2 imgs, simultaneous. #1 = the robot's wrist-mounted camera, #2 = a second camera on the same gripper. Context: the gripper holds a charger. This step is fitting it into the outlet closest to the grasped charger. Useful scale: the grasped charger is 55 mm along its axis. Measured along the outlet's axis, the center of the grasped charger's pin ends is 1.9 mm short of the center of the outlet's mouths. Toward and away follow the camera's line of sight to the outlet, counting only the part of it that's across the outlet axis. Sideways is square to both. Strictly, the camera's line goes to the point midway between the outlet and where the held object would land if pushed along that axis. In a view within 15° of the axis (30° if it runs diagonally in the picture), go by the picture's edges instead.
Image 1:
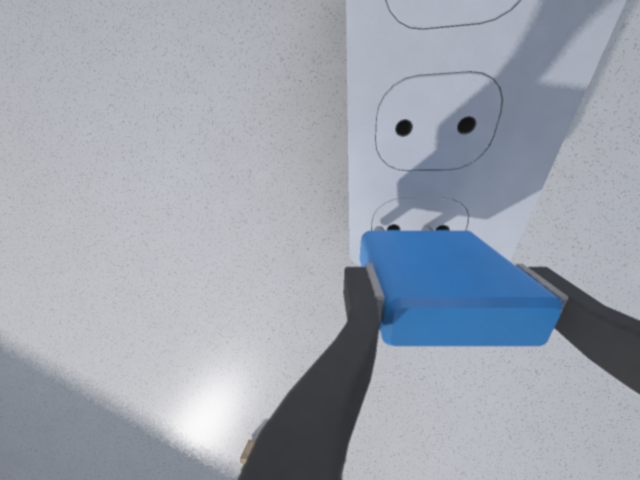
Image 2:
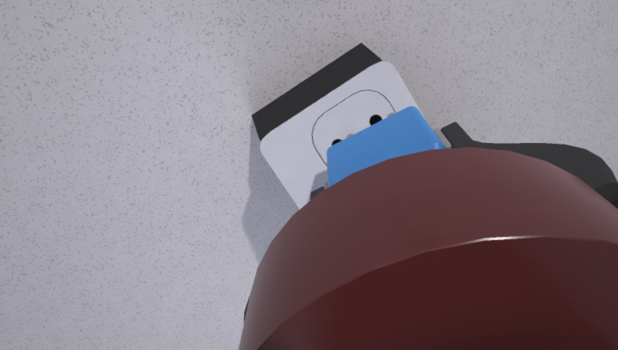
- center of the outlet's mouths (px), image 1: [417, 230]
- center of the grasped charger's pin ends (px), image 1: [402, 230]
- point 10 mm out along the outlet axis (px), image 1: [421, 245]
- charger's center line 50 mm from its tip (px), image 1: [461, 311]
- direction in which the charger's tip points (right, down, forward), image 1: [0.00, -0.41, 0.91]
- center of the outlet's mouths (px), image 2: [356, 133]
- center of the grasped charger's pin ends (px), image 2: [371, 127]
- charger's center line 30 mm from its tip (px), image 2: [380, 155]
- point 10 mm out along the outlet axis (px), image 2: [359, 135]
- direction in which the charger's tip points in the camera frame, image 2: [0.00, -0.44, 0.90]
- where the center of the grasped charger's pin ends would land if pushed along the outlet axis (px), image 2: [370, 127]
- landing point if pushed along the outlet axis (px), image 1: [401, 227]
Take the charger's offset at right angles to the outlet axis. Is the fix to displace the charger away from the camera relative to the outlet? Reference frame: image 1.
Yes
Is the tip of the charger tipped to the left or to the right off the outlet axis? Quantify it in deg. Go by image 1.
left, 12°
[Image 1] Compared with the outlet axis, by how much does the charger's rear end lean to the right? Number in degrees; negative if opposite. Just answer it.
12
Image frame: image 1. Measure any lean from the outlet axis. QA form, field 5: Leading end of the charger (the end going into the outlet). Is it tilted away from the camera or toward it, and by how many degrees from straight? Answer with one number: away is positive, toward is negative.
9°
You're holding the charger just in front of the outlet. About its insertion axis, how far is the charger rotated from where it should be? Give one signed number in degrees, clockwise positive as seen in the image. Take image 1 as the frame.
+4°
